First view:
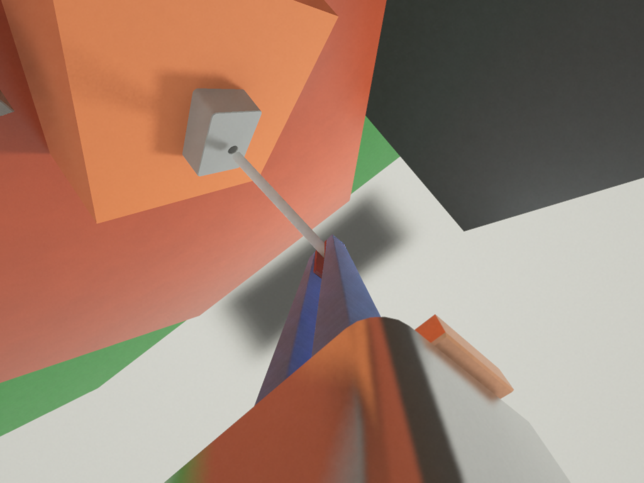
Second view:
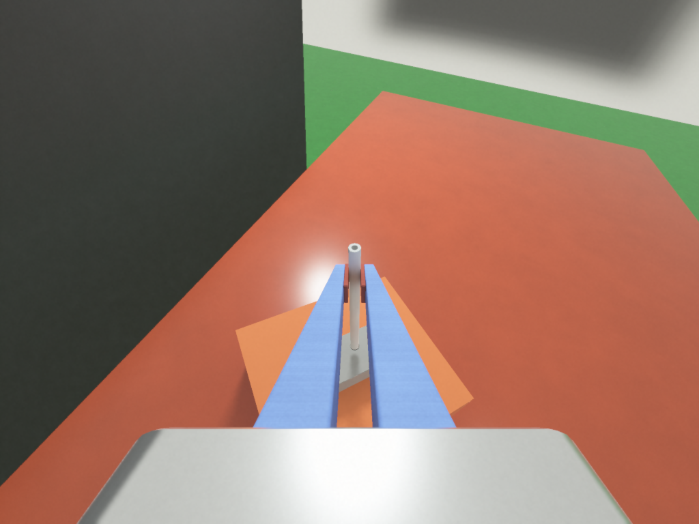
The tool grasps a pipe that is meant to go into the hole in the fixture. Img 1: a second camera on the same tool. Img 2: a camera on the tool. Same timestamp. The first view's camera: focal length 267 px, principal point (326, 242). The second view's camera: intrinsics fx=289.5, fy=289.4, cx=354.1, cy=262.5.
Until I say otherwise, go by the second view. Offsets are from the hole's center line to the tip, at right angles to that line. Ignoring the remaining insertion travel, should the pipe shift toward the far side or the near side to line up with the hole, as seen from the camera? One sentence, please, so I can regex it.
It should shift toward the far side.

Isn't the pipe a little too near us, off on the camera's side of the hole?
Yes

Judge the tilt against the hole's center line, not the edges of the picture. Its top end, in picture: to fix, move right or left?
right
